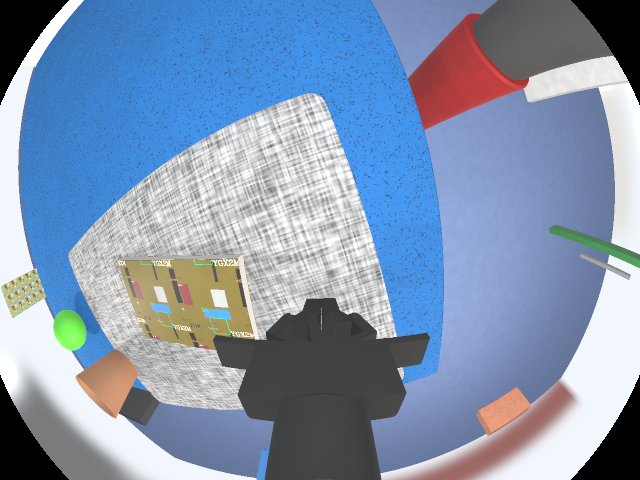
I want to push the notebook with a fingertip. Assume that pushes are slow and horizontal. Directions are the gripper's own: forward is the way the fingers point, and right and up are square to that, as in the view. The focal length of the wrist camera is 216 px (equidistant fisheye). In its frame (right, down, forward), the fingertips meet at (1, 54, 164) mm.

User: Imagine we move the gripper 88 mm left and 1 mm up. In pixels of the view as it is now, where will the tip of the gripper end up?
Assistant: (217, 303)

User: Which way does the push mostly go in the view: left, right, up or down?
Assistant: left

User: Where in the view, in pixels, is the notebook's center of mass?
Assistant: (181, 304)

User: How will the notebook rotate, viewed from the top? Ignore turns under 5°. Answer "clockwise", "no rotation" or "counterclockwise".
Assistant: no rotation

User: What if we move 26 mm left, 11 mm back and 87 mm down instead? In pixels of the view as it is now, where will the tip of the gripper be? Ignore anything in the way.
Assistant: (295, 385)

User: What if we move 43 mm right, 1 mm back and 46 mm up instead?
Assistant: (379, 252)
